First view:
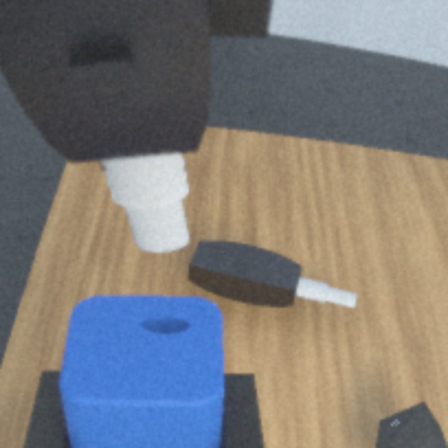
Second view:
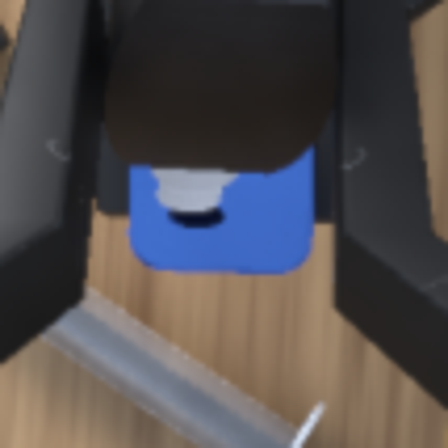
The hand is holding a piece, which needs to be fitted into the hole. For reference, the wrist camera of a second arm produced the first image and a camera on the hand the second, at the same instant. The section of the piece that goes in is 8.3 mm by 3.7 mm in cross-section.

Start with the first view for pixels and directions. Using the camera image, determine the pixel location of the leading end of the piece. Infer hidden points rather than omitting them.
[162, 242]

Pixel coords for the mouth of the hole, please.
[165, 325]

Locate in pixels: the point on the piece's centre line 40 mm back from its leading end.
[112, 42]

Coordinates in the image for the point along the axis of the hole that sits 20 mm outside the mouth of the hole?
[164, 234]

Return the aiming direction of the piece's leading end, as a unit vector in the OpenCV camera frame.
[0.09, 0.45, 0.89]

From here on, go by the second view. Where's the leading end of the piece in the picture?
[188, 199]

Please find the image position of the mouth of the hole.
[196, 215]

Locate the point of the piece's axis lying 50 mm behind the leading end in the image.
[219, 47]

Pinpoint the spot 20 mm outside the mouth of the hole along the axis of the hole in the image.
[186, 213]

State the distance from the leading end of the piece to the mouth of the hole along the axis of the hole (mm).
19.8 mm

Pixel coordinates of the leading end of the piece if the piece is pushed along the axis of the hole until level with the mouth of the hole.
[197, 202]

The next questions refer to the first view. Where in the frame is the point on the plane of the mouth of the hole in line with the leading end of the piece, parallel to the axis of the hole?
[164, 333]

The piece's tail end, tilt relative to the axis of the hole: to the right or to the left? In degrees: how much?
Left, 8°

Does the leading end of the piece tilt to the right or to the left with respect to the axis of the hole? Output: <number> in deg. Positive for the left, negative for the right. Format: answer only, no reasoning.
-8

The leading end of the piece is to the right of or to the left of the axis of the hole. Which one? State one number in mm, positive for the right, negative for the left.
-0.2

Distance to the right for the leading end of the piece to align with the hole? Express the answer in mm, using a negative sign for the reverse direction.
0.2

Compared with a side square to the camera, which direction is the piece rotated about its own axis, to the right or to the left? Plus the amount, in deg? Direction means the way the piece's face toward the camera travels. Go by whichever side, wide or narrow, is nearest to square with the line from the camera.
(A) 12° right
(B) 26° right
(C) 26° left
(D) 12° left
D

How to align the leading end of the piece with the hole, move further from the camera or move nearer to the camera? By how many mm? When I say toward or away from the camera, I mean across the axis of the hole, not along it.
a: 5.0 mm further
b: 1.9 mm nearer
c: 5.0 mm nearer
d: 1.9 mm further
d

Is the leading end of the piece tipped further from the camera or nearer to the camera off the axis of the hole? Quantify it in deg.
Further, 16°

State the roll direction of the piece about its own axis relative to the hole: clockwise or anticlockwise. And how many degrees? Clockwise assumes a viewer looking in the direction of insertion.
0°
